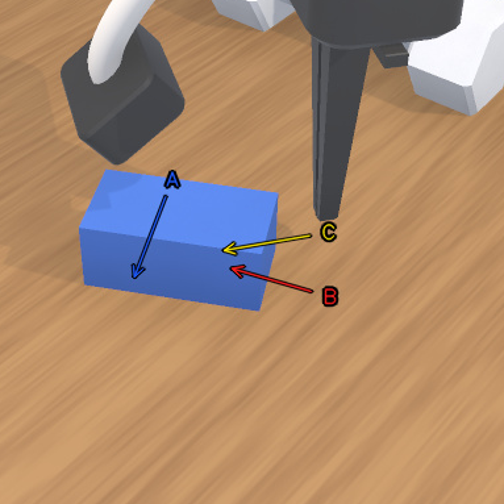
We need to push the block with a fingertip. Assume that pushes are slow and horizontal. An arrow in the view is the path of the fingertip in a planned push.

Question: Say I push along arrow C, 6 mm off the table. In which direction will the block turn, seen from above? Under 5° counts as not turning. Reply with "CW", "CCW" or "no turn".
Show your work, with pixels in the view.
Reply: The push goes from [309, 235] to [224, 250].
In the view, it goes mostly left.
The center of mass is at [181, 238]. Projected to the push's height, it's at [181, 257].
The push's line passes through the center of mass.
Pushing left, through the center of mass, slides it with almost no turn.
Answer: no turn
